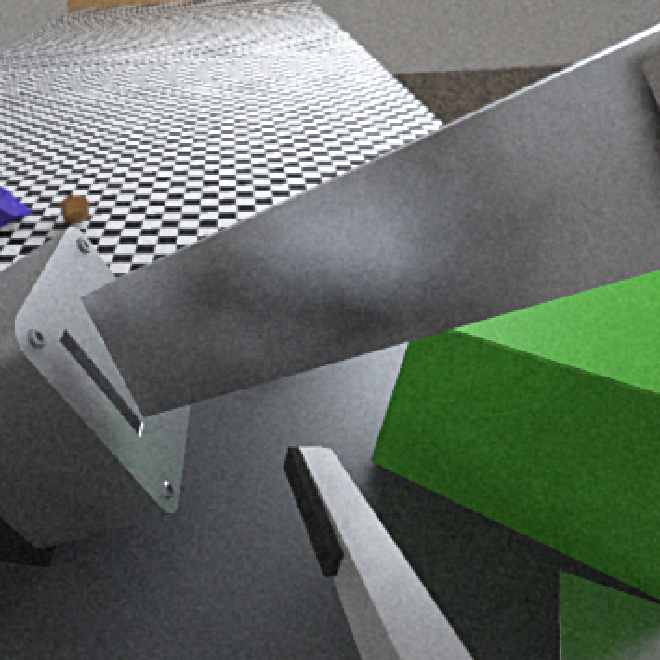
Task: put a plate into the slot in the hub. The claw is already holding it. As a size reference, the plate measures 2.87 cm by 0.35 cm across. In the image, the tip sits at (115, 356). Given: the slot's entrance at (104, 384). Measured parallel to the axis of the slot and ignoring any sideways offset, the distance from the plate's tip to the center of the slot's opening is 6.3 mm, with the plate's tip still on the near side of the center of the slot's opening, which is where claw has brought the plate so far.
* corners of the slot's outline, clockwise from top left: (65, 329), (142, 422), (139, 435), (60, 341)
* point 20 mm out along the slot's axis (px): (183, 350)
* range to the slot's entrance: 11.9 cm
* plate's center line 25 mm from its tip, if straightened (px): (222, 306)
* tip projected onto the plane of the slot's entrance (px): (92, 367)
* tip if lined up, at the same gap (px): (128, 374)

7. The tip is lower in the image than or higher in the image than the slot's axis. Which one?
higher

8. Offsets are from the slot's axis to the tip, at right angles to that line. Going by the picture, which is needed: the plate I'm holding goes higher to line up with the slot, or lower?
lower

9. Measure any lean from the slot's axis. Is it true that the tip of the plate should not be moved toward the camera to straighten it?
No

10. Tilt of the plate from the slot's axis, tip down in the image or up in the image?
up

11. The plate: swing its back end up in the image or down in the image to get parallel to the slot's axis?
up

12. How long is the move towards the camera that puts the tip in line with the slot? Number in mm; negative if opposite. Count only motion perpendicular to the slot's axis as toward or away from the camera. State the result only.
-2

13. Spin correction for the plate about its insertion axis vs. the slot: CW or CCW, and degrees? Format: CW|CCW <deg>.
CCW 15

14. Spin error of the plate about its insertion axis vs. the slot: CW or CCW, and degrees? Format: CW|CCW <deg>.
CW 15
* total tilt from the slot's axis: 5 degrees
